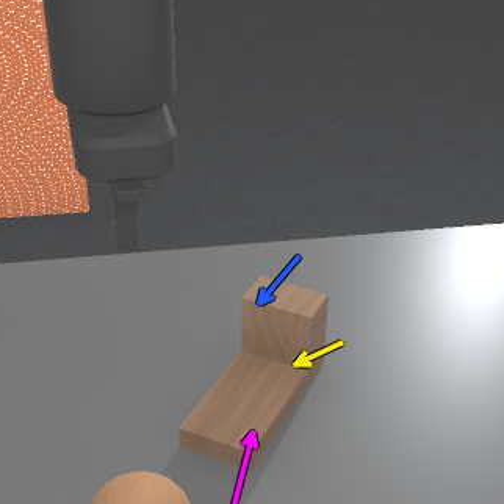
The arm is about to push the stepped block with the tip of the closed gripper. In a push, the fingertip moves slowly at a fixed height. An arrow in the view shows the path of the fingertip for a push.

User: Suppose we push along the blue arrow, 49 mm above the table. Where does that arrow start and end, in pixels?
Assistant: From [298, 256] to [259, 303]

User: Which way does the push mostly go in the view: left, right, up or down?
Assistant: down

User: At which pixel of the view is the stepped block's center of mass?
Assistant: [267, 364]

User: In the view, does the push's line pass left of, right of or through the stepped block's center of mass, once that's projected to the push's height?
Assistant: Left of it

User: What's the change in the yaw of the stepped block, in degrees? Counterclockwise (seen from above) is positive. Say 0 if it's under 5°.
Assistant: 12
